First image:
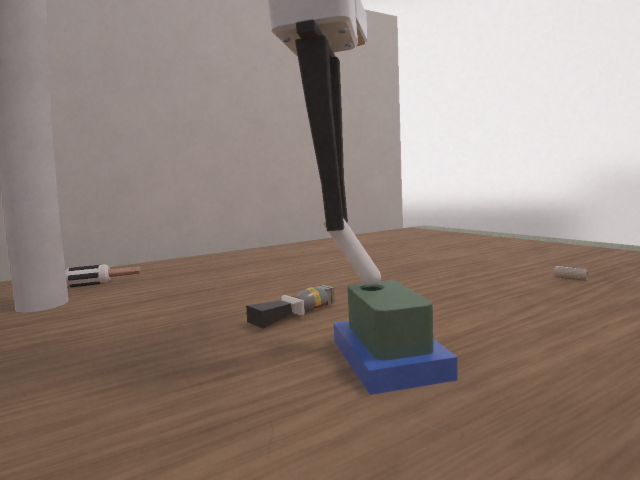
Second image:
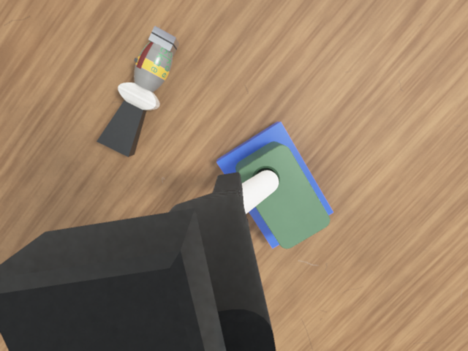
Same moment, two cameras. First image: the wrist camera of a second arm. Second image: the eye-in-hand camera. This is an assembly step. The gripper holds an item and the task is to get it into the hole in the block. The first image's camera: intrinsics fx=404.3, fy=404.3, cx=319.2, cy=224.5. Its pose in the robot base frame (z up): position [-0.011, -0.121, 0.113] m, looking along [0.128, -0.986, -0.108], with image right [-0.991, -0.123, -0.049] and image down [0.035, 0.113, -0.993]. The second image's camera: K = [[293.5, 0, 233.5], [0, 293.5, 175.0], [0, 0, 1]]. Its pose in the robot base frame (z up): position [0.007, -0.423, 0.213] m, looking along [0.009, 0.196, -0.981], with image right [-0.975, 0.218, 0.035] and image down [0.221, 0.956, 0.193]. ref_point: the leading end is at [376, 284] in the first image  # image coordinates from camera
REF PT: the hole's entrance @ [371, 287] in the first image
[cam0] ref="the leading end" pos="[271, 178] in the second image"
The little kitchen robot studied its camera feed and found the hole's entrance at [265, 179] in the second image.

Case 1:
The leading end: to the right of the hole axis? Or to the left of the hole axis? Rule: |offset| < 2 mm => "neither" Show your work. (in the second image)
Leading end at [271, 178], hole at [265, 179]
Gap along the axis ≈ 1.8 mm
Pushed straight in, it lands at [270, 178]
Its miss has a component of 5.1 px to the right
Scale that way ≈ 1.67 px/mm
Offset = 5.1 / 1.67 = 3.1 mm
Answer: Right
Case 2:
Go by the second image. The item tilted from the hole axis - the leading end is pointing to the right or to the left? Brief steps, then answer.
Leading end at [271, 178]
30 mm back along its center line: [248, 194]
If it were straight, that would be at [281, 191]
The difference has a component of 31.2 px to the left
At about 2.0 px/mm, that's 31.2 / 2.0 = 15.6 mm
Its back end leans asin(15.6 / 30) = 31° that way, so its leading end points to the right
Answer: Right
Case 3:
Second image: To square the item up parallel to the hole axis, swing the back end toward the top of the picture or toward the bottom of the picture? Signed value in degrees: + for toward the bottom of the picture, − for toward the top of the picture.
-5
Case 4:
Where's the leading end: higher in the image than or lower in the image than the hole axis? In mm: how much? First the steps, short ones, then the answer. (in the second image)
Leading end at [271, 178], hole at [265, 179]
Gap along the axis ≈ 1.8 mm
Pushed straight in, it lands at [270, 178]
Its miss has a component of 1.5 px toward the top of the picture
Scale that way ≈ 1.64 px/mm
Offset = 1.5 / 1.64 = 0.9 mm
Answer: Higher, 0.9 mm
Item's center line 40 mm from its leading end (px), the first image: [342, 234]
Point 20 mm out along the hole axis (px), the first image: [370, 257]
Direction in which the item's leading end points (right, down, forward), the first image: [0.56, 0.83, 0.00]
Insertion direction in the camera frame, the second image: [-0.04, -0.19, 0.98]
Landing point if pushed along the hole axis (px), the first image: [376, 287]
